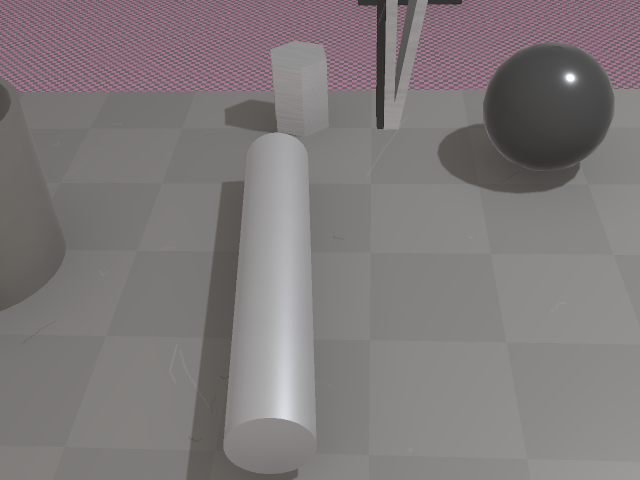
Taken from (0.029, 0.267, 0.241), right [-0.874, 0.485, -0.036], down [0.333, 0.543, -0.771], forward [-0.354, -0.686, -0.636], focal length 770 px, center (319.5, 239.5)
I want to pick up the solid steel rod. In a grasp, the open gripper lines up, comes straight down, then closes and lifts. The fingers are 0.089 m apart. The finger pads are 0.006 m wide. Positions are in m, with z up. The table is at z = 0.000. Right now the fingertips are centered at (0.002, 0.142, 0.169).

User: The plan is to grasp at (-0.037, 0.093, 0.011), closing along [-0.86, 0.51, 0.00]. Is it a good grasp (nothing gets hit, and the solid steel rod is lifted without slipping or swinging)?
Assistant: No.

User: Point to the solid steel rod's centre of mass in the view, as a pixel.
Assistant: (274, 273)
